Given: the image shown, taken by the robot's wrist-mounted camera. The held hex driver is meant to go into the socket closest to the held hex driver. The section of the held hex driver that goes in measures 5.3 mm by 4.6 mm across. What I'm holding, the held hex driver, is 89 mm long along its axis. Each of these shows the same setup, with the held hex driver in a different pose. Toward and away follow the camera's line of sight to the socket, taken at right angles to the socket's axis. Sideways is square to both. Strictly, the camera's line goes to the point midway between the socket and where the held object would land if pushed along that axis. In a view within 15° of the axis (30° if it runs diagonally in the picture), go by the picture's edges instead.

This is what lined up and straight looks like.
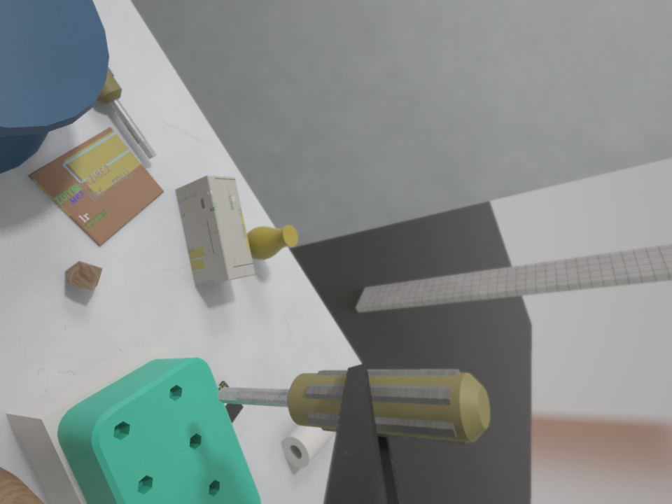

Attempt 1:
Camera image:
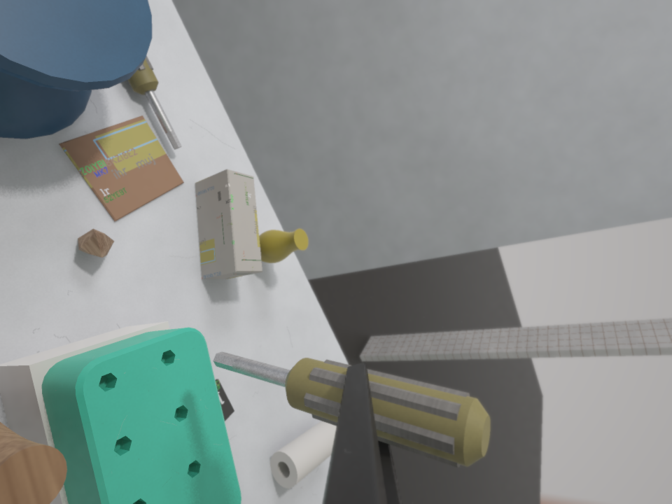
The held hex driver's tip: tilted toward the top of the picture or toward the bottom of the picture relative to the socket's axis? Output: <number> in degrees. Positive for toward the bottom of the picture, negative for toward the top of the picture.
-12.0
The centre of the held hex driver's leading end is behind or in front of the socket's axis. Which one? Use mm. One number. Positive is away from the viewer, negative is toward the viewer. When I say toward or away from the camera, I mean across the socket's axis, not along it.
+3.5
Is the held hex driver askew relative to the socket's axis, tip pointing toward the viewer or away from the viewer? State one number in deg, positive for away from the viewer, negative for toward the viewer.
-3.4
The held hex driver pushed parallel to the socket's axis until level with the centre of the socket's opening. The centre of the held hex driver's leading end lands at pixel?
[176, 360]

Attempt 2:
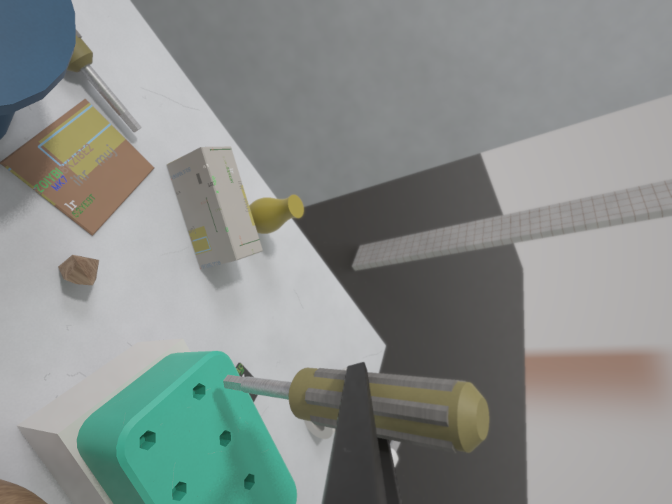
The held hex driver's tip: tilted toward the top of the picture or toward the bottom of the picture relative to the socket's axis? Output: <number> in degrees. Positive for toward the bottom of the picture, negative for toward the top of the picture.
-4.3
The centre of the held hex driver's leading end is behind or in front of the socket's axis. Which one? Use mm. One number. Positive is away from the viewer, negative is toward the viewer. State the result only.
+4.0
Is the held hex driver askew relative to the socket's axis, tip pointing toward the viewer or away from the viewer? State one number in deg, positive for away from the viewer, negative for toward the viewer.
+1.8
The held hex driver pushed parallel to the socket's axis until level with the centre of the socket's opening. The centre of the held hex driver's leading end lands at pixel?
[209, 381]

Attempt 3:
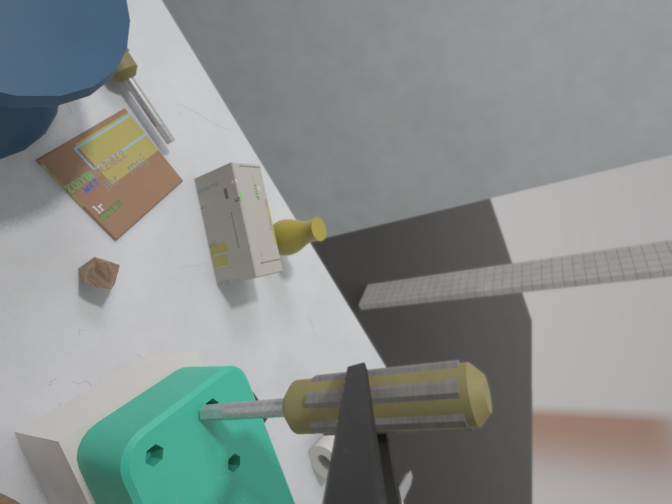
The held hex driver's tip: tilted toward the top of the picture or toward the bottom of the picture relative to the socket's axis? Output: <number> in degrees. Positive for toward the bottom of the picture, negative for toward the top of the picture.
+6.0
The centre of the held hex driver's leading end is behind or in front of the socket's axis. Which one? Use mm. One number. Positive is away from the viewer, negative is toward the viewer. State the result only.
-3.1
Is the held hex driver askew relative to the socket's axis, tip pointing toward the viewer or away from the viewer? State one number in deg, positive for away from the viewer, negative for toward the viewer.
-6.9
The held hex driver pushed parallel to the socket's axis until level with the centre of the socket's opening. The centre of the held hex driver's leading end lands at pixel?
[203, 413]

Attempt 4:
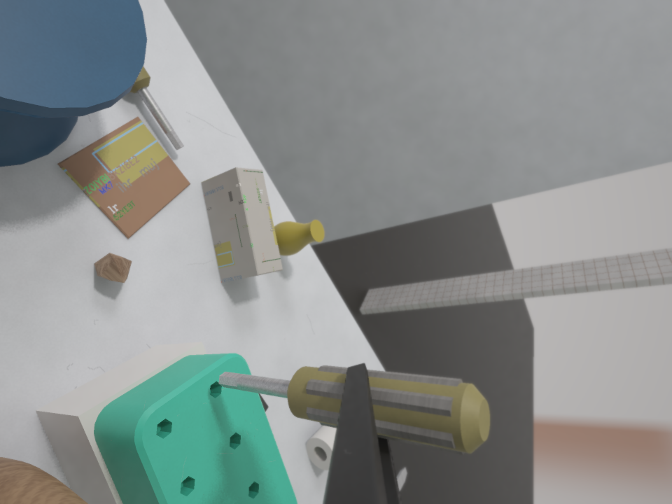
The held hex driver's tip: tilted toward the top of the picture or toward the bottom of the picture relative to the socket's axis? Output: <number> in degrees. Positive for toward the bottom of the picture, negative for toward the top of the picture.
-5.0
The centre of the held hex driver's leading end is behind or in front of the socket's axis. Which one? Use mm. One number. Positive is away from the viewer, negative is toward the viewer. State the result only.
-4.3
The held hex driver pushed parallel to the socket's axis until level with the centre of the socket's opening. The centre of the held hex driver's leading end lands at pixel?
[207, 379]

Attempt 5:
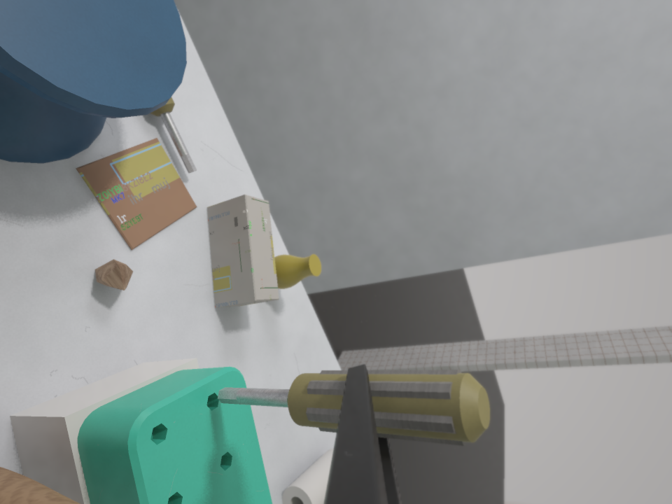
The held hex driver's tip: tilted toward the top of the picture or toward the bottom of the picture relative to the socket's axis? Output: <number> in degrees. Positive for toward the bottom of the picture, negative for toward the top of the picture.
-2.4
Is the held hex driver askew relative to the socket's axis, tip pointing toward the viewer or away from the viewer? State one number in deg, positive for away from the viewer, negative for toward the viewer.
+4.8
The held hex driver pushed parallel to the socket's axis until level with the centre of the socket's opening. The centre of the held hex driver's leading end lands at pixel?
[212, 395]

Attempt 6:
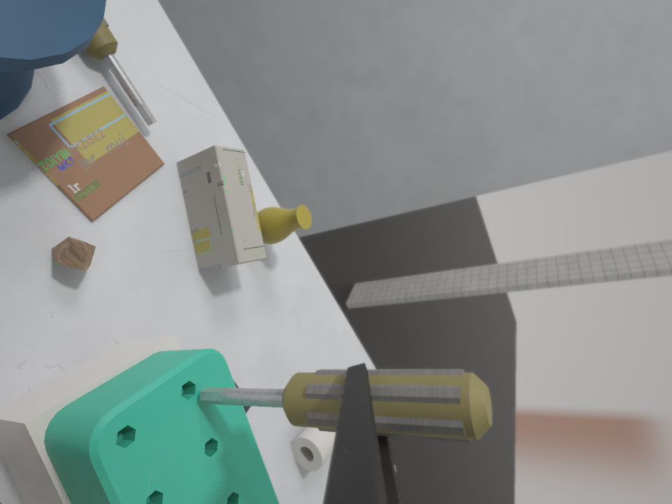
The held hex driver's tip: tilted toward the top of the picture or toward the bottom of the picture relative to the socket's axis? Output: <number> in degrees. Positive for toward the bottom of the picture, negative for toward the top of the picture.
+0.3
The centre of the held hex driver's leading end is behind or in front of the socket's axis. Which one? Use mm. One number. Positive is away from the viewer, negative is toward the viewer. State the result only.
+5.2
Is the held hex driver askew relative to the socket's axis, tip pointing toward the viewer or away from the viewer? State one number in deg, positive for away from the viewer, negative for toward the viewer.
-5.9
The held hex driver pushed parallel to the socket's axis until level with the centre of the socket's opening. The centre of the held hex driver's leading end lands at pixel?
[200, 395]

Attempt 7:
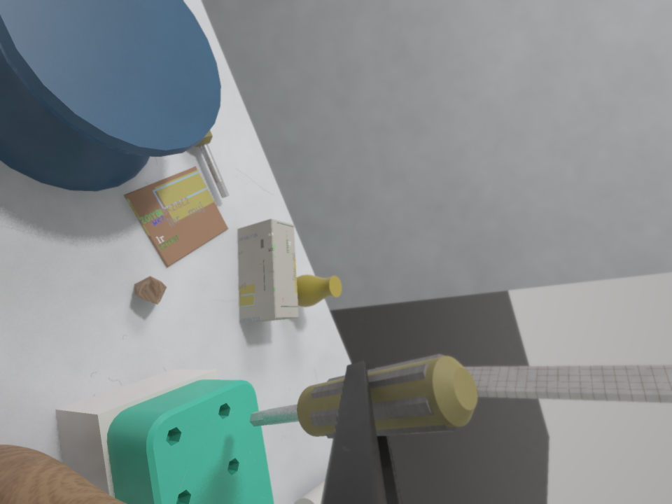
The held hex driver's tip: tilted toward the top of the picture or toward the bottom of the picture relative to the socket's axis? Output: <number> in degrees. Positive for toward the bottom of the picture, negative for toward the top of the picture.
+6.4
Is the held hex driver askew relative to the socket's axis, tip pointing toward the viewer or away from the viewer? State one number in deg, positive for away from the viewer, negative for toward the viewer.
+14.8
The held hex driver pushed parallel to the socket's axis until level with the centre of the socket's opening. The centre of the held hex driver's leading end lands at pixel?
[223, 416]
